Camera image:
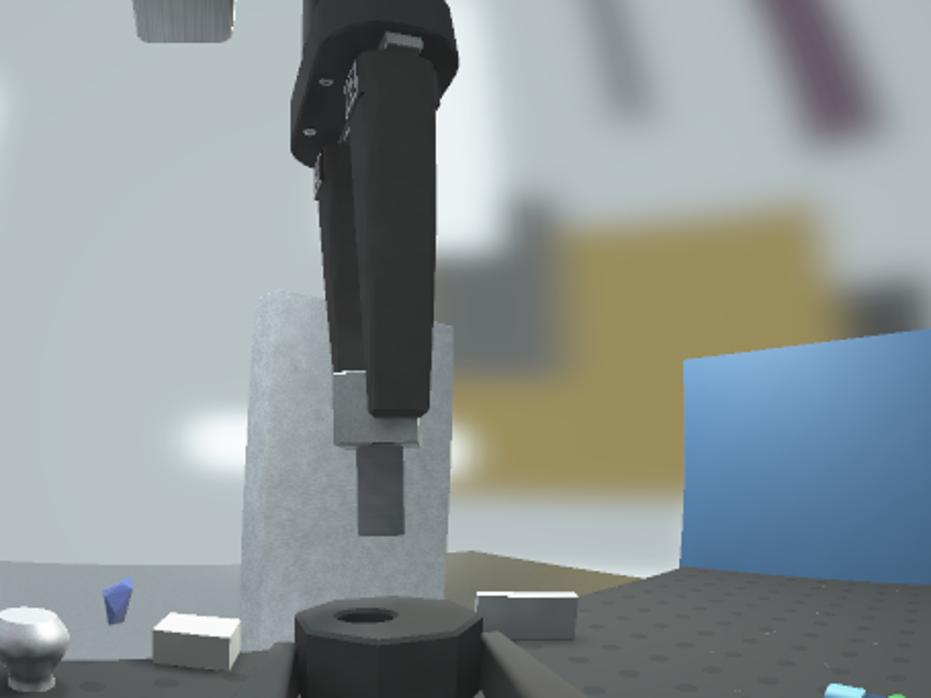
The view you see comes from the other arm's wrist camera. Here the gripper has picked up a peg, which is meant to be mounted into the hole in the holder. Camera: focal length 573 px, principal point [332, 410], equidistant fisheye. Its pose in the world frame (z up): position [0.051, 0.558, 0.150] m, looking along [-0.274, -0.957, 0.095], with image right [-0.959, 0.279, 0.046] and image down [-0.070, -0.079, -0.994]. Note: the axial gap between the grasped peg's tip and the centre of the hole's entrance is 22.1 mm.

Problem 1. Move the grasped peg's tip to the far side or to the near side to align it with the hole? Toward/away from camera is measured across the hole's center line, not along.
Near side
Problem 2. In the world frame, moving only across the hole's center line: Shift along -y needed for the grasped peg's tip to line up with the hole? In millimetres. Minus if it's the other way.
-18.3
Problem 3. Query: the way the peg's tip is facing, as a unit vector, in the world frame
[-0.05, 0.05, -1.00]
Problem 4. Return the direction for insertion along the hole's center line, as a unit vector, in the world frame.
[-0.05, 0.03, -1.00]
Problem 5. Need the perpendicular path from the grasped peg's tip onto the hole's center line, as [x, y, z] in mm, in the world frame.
[12.1, 18.3, 0.0]
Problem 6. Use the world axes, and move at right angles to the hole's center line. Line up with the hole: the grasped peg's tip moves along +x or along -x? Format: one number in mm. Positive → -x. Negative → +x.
-12.1
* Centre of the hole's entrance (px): [365, 615]
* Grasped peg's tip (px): [381, 534]
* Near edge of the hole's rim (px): [365, 622]
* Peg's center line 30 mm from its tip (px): [379, 444]
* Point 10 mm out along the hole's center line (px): [365, 582]
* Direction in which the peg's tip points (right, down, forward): [0.02, 0.99, -0.13]
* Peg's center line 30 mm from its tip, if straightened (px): [380, 443]
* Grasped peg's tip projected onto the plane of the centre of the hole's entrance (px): [381, 599]
